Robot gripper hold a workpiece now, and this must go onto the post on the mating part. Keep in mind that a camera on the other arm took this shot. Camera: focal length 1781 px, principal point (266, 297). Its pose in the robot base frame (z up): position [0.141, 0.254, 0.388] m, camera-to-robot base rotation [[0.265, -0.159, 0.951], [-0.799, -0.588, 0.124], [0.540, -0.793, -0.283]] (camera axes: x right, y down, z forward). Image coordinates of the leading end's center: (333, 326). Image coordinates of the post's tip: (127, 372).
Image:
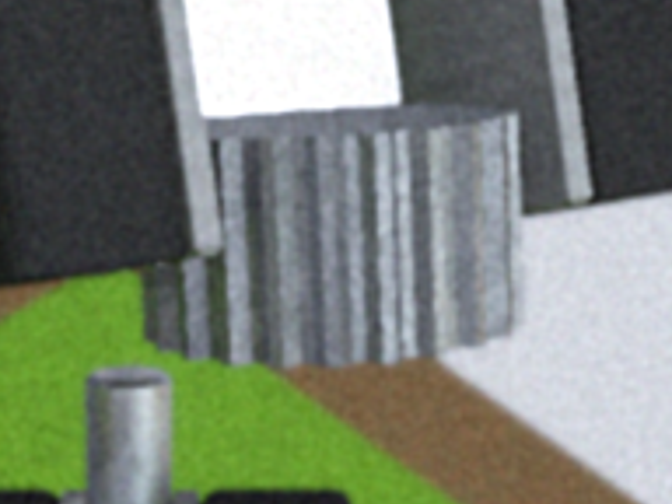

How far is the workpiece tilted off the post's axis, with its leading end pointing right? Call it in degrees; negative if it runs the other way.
2.9
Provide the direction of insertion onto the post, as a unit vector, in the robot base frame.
[-0.02, -0.56, -0.83]
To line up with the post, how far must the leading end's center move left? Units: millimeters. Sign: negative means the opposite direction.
13.6
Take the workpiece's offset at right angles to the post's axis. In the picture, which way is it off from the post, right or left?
right
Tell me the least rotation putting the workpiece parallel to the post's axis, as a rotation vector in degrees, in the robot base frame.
[2, 2, -1]
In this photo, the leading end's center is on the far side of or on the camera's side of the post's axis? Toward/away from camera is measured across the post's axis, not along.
Camera's side
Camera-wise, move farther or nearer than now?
Farther
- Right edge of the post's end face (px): (163, 372)
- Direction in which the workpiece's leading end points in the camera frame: [0.05, 0.98, 0.18]
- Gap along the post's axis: 3.7 mm
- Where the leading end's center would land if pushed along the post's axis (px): (332, 382)
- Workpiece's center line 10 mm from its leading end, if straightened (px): (334, 173)
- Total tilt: 3.4°
